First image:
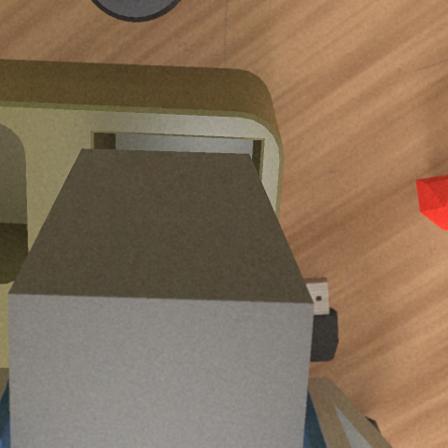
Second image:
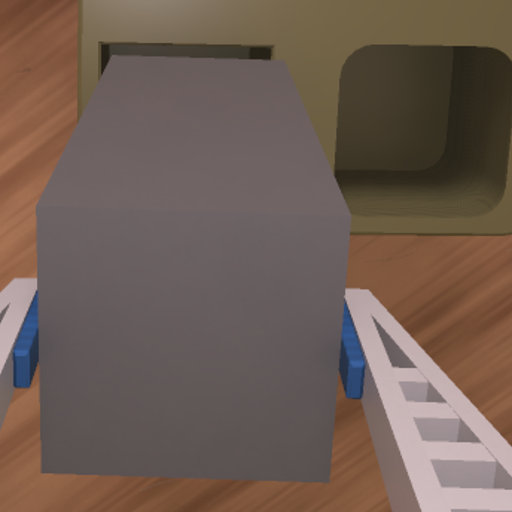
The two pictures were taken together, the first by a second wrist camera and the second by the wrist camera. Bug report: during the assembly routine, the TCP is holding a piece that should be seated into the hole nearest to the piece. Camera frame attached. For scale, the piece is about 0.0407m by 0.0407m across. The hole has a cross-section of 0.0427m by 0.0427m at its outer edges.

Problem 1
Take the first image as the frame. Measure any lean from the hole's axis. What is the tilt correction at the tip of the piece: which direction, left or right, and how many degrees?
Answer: Right, 3°
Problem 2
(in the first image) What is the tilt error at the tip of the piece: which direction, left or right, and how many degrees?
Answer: Left, 3°
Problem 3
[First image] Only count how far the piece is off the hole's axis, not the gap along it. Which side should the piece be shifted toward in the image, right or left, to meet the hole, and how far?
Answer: Right, 2.1 mm
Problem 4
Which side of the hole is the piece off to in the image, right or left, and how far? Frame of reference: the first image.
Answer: Left, 2.1 mm
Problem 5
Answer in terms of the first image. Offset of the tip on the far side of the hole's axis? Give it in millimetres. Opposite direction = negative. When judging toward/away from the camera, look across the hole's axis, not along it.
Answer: +0.4
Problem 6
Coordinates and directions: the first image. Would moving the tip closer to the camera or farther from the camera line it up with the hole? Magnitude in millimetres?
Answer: closer, 0.4 mm
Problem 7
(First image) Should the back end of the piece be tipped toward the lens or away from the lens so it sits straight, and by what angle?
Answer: Away from the lens, 5°
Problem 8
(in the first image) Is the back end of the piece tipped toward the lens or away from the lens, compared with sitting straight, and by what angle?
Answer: Toward the lens, 5°
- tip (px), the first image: (162, 230)
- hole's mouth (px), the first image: (174, 215)
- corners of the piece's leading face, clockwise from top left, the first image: (81, 148), (249, 153), (240, 309), (80, 304)
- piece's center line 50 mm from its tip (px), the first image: (160, 314)
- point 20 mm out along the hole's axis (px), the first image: (169, 246)
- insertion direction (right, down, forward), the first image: [0.08, -0.31, 0.95]
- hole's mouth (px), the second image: (184, 129)
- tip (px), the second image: (195, 139)
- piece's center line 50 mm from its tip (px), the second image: (193, 226)
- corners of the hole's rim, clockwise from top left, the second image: (101, 44), (272, 48), (264, 210), (99, 208)
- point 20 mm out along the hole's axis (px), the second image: (188, 149)
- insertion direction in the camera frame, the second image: [-0.05, -0.18, 0.98]
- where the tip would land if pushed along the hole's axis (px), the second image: (193, 129)
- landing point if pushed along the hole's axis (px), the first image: (166, 215)
